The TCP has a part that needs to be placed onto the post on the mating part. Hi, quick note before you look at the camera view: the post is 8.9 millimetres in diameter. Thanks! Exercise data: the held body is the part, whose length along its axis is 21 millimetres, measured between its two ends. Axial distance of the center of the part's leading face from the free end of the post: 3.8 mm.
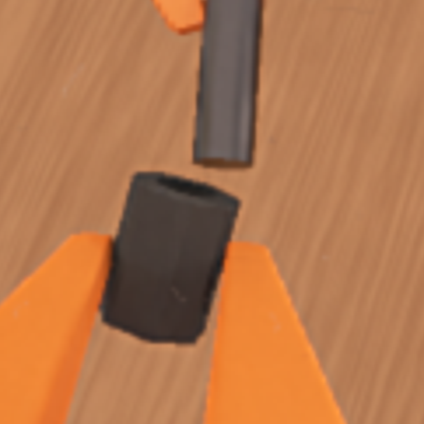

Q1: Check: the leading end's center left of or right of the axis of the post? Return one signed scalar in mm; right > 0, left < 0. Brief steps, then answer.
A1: Leading end at (187, 187), post at (222, 164)
Gap along the axis ≈ 3.8 mm
Pushed straight on, it lands at (189, 161)
Its miss has a component of 33.1 px left
Scale that way ≈ 7.0 px/mm
Offset = 33.1 / 7.0 = 4.7 mm
Final answer: -4.7
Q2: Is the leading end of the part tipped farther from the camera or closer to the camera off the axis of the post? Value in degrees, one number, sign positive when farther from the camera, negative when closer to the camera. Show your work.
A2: If it were straight, the part would be seen about 81° from end-on
It's seen about 101° from end-on
Its back end leans 101 - 81 = 20° farther from the camera, so its leading end points closer to the camera
Final answer: -20
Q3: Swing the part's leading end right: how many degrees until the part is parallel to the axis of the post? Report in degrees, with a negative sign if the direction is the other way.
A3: -11
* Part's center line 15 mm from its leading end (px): (160, 286)
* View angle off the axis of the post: 80°
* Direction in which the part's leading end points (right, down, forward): [0.27, -0.95, -0.12]
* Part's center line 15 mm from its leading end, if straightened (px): (179, 294)
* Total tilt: 23°
